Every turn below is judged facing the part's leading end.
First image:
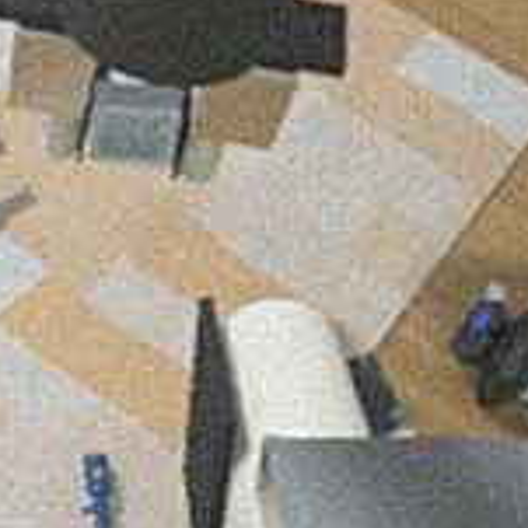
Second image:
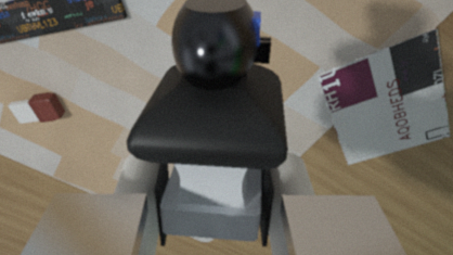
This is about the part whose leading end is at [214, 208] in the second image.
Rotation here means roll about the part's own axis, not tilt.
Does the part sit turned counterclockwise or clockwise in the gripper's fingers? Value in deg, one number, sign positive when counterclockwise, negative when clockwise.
6
